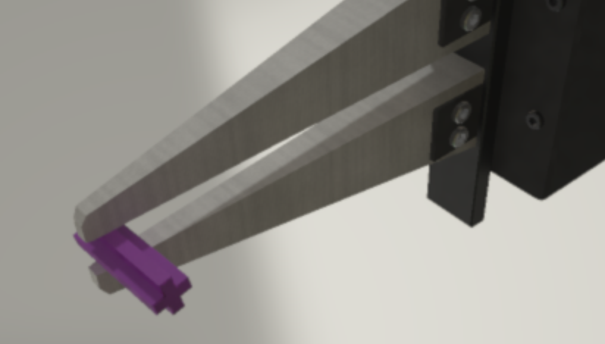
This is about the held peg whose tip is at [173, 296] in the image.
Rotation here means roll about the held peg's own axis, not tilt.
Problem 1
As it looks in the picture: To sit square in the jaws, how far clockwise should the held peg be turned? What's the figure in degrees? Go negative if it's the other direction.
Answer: 9
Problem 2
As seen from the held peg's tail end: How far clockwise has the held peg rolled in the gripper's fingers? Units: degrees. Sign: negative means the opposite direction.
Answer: 9
